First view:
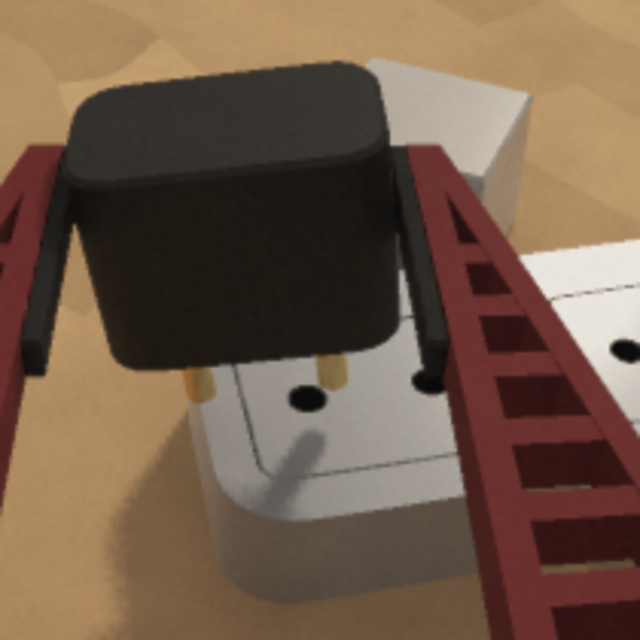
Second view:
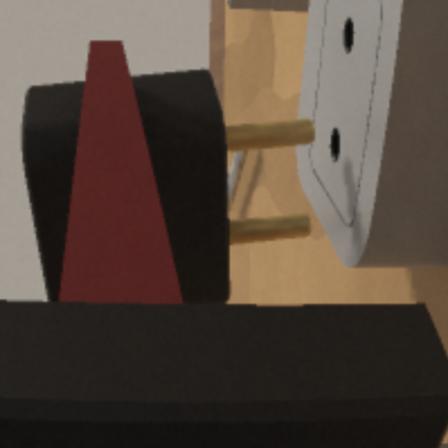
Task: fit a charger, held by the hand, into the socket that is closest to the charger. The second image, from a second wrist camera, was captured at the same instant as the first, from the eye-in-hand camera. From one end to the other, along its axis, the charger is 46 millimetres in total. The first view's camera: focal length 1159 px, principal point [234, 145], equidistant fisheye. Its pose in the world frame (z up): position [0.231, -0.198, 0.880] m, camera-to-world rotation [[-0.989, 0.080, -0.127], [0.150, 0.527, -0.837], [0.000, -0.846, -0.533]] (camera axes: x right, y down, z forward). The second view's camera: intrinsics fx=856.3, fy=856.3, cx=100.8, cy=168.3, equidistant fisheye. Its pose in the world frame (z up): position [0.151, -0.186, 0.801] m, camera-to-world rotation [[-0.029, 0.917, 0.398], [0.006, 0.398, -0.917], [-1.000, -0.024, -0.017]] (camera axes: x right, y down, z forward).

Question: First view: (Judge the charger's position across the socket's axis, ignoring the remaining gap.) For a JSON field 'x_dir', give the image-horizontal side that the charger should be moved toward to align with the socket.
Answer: right
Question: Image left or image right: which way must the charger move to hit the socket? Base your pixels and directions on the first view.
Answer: Image right
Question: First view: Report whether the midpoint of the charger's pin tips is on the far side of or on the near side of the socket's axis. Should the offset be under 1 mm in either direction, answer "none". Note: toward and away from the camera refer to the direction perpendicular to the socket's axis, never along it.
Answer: near side
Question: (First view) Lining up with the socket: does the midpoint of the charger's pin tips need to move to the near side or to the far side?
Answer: far side
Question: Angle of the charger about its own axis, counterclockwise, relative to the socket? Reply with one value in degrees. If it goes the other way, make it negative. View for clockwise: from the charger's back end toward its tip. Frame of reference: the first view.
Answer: -9.7
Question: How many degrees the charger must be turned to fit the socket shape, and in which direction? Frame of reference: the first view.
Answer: 9.7° counterclockwise
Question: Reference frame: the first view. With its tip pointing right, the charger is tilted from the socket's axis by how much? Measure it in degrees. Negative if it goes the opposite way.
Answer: 7.4
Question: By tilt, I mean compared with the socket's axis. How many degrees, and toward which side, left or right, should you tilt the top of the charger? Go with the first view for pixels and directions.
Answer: 7.4 degrees, right
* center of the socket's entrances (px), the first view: [369, 390]
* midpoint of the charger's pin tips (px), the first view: [267, 388]
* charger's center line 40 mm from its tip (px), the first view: [230, 161]
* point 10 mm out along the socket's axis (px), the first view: [375, 340]
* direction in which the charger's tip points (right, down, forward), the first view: [0.13, 0.83, 0.54]
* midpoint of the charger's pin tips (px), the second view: [311, 179]
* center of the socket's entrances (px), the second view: [342, 91]
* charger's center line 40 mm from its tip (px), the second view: [77, 202]
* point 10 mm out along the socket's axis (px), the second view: [283, 88]
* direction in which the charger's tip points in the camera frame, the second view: [0.99, -0.10, -0.04]
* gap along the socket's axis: 4 mm
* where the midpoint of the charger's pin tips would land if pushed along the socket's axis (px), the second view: [331, 179]
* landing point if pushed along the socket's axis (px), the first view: [267, 406]
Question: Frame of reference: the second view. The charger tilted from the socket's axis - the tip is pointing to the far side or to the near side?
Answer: near side
